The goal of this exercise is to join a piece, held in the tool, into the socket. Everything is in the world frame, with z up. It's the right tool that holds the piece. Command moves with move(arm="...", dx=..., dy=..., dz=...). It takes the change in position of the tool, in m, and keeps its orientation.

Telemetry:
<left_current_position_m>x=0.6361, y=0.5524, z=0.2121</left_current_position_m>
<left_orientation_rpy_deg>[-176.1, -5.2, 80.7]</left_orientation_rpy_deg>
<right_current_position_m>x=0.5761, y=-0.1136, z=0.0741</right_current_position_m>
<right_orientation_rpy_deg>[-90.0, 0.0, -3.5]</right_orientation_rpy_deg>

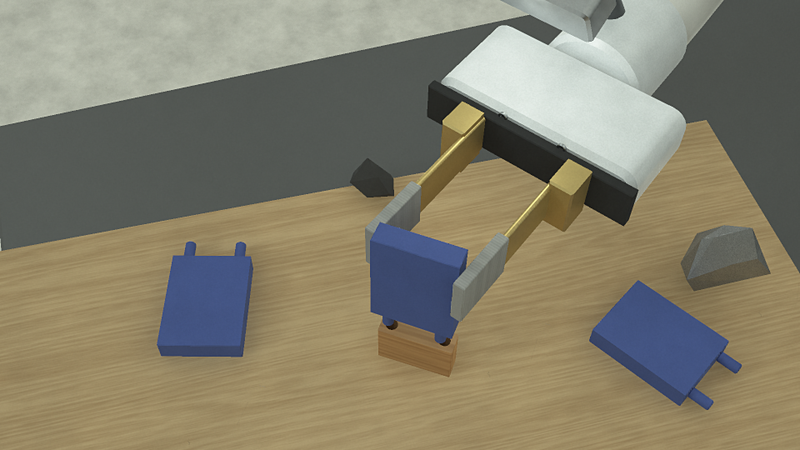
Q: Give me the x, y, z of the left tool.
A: x=0.6361, y=0.5524, z=0.2121
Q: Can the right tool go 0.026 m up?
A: move(arm="right", dx=0.0000, dy=0.0000, dz=0.0260)
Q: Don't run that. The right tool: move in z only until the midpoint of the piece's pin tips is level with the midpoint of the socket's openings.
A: move(arm="right", dx=0.0000, dy=0.0000, dz=-0.0008)
